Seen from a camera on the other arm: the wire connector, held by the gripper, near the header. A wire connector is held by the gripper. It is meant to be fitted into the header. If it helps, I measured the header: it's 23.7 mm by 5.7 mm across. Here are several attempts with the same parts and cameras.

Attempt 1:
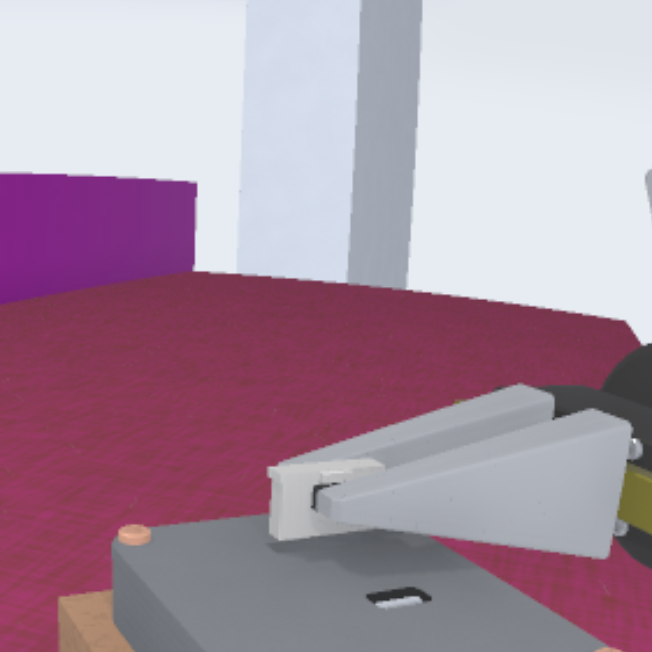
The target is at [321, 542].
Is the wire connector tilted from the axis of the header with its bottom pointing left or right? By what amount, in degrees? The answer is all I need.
0 degrees
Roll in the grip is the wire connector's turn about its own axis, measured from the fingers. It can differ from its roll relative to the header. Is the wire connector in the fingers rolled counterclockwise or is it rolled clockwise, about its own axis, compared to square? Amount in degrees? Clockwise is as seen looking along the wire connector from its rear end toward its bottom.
0 degrees
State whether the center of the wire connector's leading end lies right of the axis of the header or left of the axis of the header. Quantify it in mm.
0.0 mm
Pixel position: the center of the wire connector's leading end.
[322, 531]
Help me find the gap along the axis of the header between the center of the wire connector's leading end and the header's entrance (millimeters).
2.4

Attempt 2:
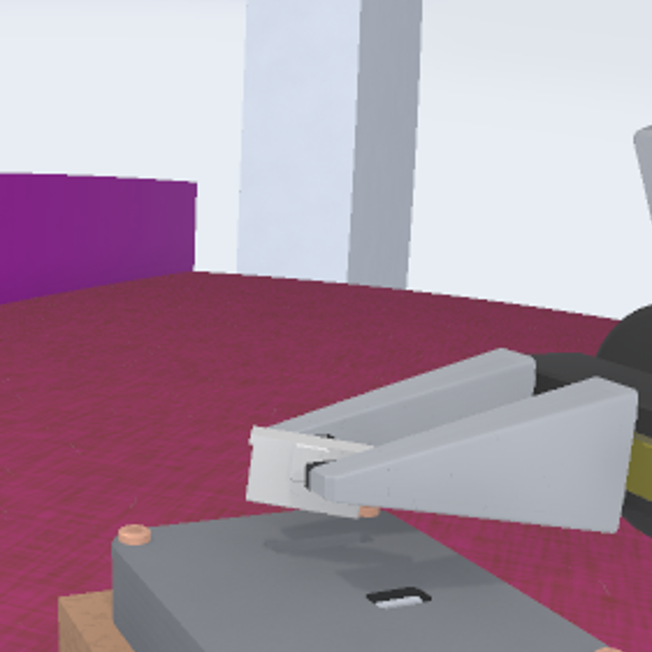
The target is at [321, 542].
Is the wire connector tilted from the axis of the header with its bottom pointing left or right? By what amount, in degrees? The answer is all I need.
5 degrees left
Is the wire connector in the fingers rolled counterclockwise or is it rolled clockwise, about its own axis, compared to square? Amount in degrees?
32 degrees clockwise
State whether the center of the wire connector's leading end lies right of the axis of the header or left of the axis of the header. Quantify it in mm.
4.6 mm left
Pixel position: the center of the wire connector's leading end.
[302, 505]
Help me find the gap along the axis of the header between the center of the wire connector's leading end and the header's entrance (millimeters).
8.4

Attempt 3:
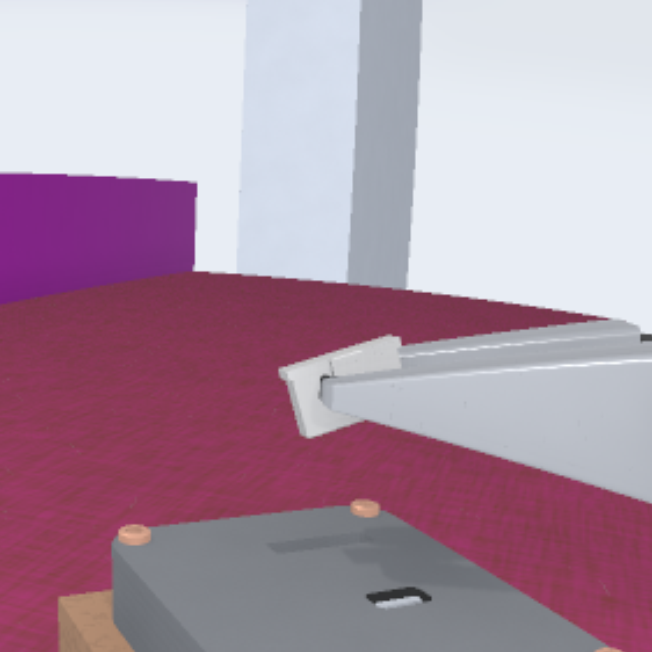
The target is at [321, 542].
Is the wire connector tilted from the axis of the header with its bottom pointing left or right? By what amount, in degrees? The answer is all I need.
18 degrees right
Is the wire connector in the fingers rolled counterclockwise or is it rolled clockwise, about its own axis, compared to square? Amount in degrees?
13 degrees counterclockwise
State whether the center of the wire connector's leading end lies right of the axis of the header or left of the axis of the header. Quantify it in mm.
4.8 mm right
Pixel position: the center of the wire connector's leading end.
[356, 420]
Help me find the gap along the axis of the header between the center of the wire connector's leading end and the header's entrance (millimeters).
26.0

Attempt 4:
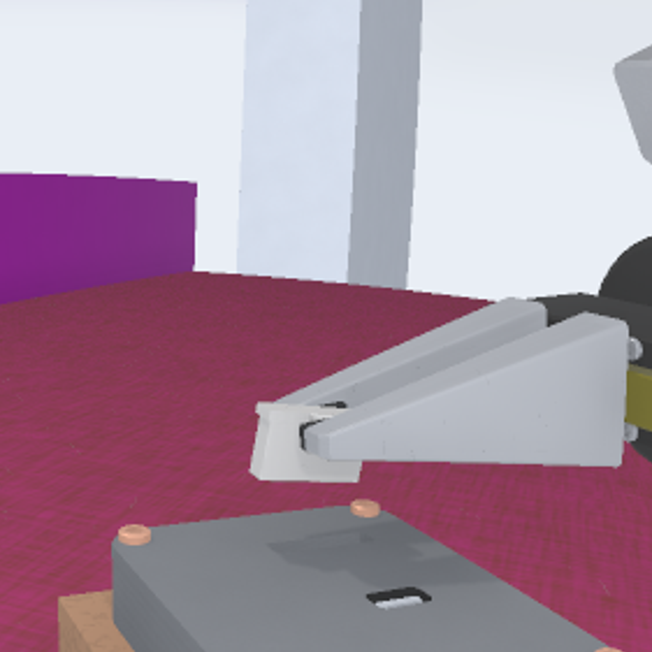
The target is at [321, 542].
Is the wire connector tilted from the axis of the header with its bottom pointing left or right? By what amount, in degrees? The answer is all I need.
7 degrees left
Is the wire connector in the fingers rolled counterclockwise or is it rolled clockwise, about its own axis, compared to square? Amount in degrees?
0 degrees
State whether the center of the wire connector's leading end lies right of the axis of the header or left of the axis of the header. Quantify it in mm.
4.5 mm left
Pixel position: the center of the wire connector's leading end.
[304, 477]
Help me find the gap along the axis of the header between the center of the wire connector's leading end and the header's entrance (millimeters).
14.5

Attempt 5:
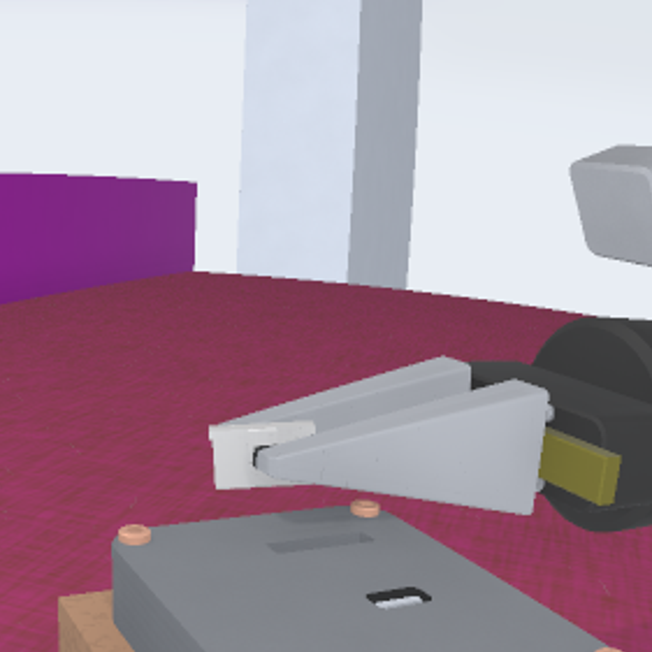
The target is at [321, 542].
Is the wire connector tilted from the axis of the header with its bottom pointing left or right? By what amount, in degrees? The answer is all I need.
6 degrees right
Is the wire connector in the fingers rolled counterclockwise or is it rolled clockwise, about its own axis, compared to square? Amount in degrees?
24 degrees clockwise
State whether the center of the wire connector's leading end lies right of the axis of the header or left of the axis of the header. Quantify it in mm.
13.6 mm left
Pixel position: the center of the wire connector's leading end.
[264, 484]
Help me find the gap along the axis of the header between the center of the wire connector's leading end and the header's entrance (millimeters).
2.7
